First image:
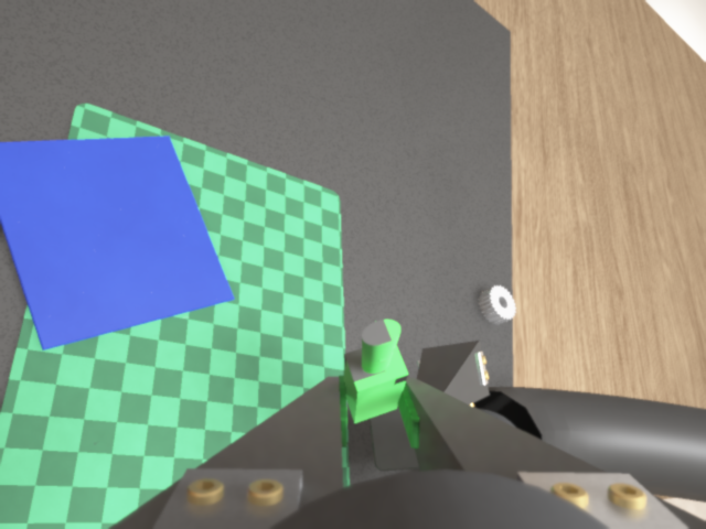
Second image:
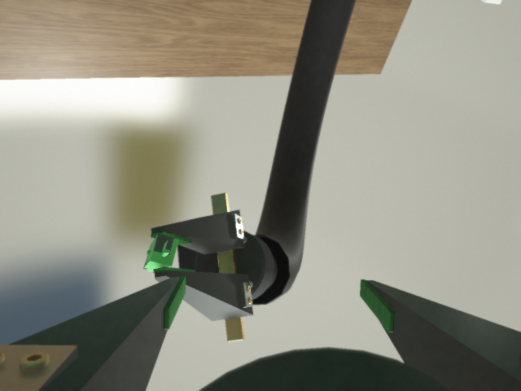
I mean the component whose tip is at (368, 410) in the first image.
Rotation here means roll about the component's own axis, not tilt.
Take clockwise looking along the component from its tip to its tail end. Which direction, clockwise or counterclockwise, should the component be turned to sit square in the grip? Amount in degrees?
20° counterclockwise
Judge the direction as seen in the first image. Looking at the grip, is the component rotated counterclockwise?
Yes
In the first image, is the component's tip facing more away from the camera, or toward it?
Away
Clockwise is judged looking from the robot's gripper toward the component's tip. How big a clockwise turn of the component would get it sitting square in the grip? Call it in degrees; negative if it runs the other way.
20
